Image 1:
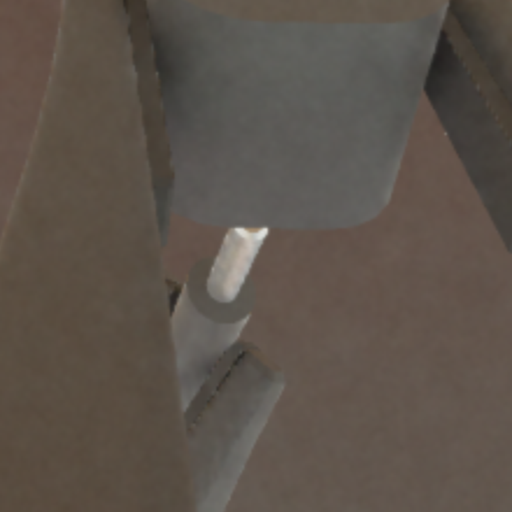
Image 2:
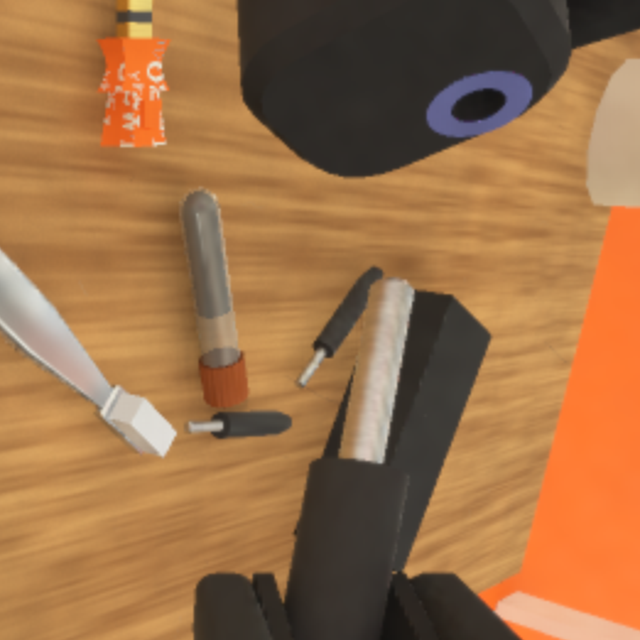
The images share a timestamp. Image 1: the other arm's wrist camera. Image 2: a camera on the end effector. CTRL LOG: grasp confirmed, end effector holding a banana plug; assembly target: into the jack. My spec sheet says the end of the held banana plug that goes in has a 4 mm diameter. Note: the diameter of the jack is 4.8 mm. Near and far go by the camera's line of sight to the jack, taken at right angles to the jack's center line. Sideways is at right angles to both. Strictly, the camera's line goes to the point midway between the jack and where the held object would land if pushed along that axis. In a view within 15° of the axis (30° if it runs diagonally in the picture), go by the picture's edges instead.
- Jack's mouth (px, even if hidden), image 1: (319, 174)
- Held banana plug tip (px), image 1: (251, 221)
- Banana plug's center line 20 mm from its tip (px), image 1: (218, 295)
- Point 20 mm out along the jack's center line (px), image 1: (288, 304)
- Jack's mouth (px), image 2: (478, 105)
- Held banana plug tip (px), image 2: (393, 283)
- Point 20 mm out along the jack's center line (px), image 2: (497, 303)
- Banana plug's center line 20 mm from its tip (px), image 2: (354, 492)
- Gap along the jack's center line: 16.3 mm
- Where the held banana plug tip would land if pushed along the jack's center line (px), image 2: (381, 127)
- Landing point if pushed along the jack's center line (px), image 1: (272, 116)
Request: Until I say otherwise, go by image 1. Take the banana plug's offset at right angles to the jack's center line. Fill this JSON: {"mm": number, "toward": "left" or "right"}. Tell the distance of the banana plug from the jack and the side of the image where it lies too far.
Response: {"mm": 5.7, "toward": "left"}
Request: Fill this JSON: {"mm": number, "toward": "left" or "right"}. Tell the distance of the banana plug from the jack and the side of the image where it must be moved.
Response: {"mm": 5.7, "toward": "right"}
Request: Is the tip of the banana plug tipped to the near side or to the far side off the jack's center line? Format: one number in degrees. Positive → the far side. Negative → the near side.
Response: -12
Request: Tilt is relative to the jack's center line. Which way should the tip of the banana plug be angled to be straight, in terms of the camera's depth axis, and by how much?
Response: Away from the camera, 12°
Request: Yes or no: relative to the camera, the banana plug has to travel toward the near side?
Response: Yes
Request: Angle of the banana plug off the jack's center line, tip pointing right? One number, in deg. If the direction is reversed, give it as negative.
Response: 7
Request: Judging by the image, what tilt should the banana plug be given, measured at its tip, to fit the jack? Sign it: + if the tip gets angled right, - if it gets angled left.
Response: -7°
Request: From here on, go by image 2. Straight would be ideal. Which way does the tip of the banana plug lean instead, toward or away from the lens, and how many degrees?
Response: Toward the lens, 2°
